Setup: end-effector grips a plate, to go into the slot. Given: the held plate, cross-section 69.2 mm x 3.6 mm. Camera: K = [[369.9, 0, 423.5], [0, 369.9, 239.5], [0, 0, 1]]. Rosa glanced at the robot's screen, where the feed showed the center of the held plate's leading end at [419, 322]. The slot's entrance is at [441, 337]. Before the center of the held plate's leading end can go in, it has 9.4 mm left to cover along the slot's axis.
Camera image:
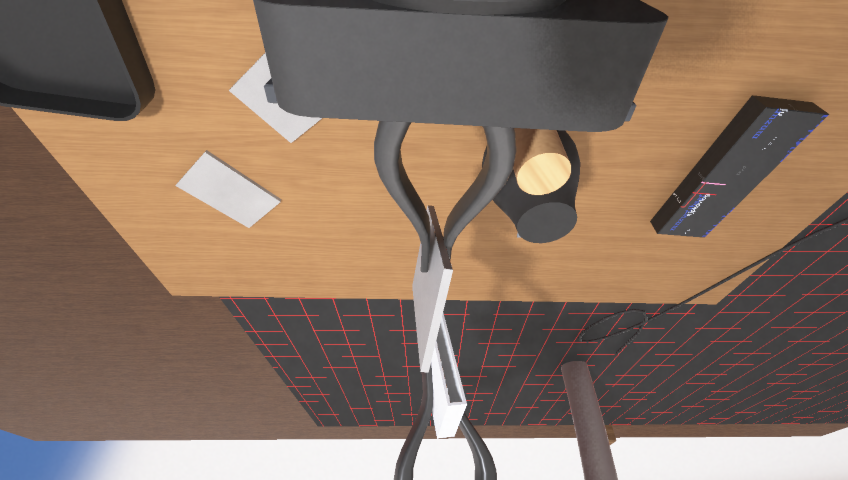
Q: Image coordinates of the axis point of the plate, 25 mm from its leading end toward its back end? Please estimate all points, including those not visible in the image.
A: [427, 282]
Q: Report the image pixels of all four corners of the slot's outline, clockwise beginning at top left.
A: [425, 289], [434, 288], [462, 400], [450, 402]
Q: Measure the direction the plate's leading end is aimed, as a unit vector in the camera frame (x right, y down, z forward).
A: [-0.17, 0.89, 0.42]
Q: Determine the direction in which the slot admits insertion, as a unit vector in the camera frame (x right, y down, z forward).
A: [-0.12, 0.77, 0.63]
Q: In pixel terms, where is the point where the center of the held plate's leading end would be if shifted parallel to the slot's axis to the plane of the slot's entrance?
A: [417, 333]
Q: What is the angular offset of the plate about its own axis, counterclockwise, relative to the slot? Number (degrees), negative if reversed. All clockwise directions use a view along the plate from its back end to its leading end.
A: -7
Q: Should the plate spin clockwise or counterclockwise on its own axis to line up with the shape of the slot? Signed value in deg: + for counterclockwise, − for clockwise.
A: +7
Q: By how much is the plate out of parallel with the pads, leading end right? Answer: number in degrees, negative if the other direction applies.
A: -7
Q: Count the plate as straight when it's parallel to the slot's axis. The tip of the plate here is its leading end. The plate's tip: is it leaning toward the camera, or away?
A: toward
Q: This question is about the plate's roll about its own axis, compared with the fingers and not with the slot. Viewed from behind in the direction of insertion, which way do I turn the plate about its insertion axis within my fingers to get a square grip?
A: Clockwise
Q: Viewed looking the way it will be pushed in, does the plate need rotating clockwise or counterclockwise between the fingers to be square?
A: clockwise
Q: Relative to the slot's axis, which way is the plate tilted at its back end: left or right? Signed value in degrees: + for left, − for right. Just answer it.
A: -1
